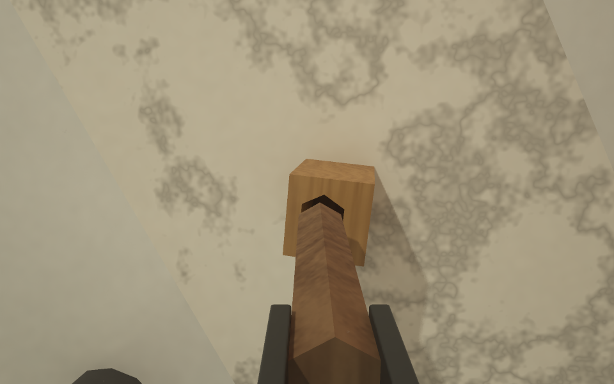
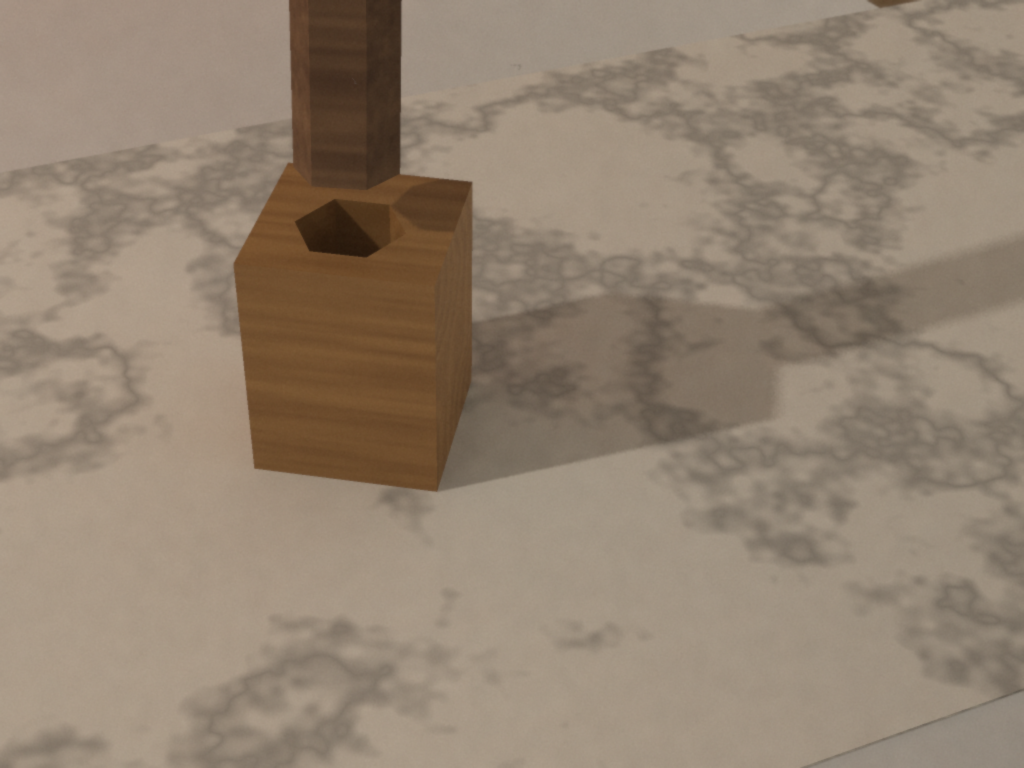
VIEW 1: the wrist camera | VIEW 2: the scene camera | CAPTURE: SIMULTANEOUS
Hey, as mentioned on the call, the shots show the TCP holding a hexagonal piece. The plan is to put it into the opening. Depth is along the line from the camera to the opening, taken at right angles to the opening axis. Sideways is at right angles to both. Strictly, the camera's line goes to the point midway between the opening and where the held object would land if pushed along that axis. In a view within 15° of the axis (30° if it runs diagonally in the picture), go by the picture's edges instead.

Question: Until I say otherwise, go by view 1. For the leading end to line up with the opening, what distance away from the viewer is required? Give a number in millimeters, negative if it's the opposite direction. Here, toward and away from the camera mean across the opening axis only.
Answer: 0.4
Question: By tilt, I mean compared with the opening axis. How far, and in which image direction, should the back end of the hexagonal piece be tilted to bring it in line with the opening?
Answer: 8° to the left
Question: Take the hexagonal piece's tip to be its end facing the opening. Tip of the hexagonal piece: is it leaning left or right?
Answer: Left.
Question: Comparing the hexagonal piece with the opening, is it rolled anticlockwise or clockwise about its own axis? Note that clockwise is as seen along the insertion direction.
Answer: Anticlockwise
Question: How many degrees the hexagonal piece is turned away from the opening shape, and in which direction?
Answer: 5° counterclockwise
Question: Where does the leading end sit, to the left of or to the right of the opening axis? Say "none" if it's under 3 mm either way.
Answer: none
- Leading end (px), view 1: (319, 225)
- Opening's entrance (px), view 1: (321, 218)
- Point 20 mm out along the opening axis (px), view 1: (316, 231)
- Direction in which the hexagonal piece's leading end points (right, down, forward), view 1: [0.00, -0.24, 0.97]
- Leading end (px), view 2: (346, 170)
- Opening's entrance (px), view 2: (350, 227)
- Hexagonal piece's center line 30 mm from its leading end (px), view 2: (345, 21)
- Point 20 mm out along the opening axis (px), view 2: (345, 140)
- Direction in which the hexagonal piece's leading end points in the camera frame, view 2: [-0.04, 0.86, 0.50]
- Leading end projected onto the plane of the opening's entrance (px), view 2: (349, 225)
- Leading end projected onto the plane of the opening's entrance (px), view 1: (322, 218)
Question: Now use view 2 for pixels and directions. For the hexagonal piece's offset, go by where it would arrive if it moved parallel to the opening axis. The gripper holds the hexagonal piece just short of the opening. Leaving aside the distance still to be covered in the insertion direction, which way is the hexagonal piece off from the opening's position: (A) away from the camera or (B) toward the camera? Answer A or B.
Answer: A
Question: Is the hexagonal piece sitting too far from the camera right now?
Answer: Yes
